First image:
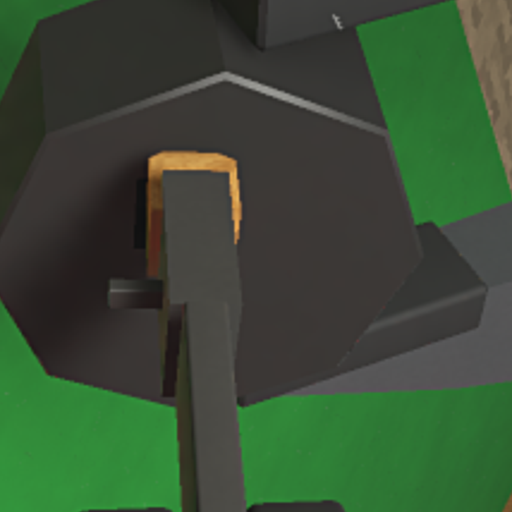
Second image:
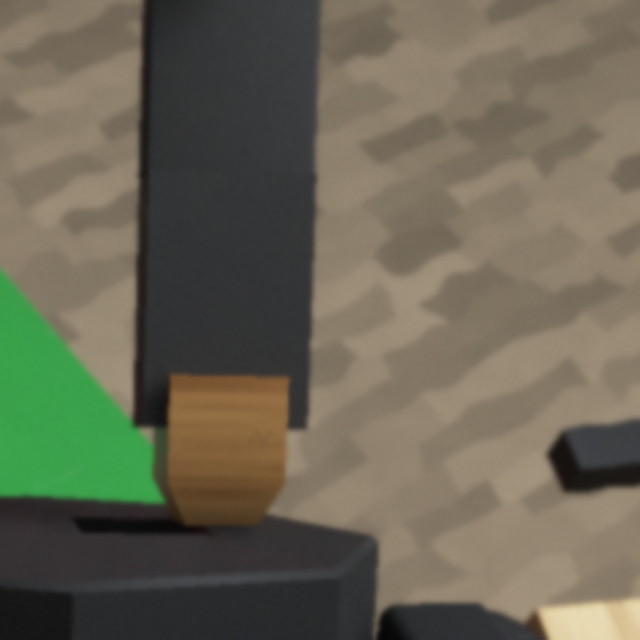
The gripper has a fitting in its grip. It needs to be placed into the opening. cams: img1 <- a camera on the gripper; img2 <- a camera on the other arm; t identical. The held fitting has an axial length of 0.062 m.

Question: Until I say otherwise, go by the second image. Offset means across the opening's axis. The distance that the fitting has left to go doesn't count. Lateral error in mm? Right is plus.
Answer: 4.4 mm
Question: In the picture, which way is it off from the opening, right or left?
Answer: right
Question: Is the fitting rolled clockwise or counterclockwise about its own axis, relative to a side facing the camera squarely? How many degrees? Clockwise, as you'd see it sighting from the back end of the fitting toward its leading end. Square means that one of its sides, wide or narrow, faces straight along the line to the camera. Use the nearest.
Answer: Counterclockwise, 10°
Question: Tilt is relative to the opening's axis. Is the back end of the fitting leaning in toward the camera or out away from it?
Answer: away
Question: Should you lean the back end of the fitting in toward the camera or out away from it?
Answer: toward
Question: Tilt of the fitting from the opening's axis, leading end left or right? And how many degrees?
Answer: Right, 1°
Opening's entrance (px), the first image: (180, 213)
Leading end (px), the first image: (188, 173)
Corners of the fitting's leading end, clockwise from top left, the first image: (163, 151), (216, 152), (212, 194), (160, 193)
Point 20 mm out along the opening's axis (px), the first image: (208, 391)
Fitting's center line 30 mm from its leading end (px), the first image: (208, 459)
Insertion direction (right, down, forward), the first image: [-0.10, -0.76, 0.65]
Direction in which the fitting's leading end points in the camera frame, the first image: [-0.04, -0.76, 0.65]
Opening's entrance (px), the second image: (139, 526)
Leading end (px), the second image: (215, 523)
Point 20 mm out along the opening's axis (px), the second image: (151, 179)
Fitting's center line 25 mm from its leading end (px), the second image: (228, 90)
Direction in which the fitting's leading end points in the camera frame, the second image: [-0.02, 1.00, 0.08]
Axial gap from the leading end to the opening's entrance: 0.3 mm
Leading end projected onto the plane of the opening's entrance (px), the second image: (215, 527)
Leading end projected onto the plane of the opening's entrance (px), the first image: (187, 171)
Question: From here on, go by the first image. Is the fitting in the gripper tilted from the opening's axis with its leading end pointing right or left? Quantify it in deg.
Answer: Right, 3°
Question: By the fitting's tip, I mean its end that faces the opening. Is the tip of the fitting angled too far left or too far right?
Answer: Too far right
